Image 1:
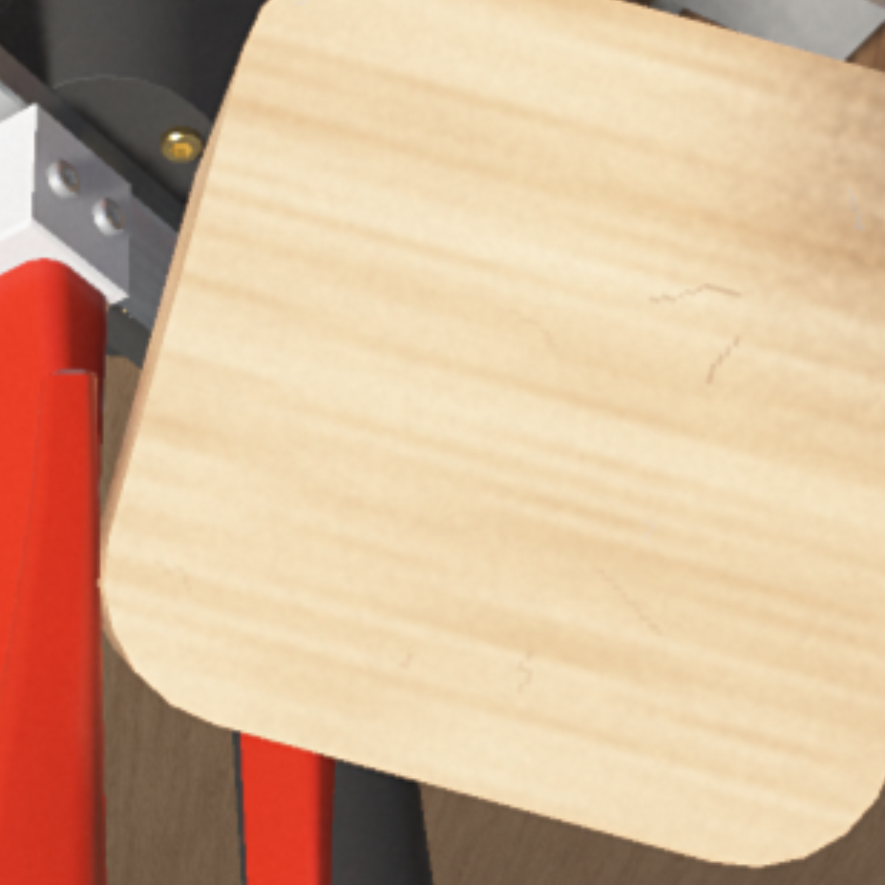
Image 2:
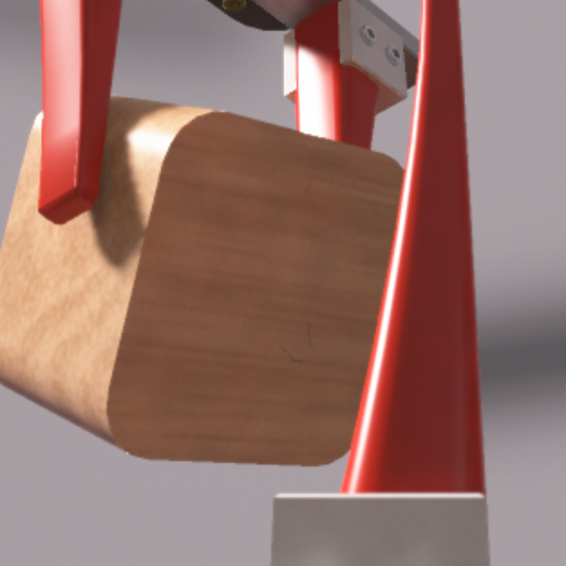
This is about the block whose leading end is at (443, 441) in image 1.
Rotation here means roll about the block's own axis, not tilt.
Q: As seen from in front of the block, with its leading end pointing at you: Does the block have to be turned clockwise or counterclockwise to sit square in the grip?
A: clockwise
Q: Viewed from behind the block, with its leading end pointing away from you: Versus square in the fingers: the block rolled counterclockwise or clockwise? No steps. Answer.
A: clockwise
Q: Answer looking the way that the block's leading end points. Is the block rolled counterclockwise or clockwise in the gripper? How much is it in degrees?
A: clockwise, 15.4°
